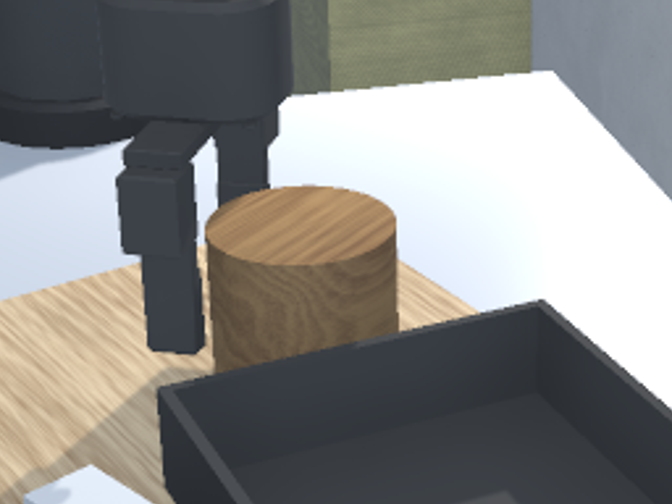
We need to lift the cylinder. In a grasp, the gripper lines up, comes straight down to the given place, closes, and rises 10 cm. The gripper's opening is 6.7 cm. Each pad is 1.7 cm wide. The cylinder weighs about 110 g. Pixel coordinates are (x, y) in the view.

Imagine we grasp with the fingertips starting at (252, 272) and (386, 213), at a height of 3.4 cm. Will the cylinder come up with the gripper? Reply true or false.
false
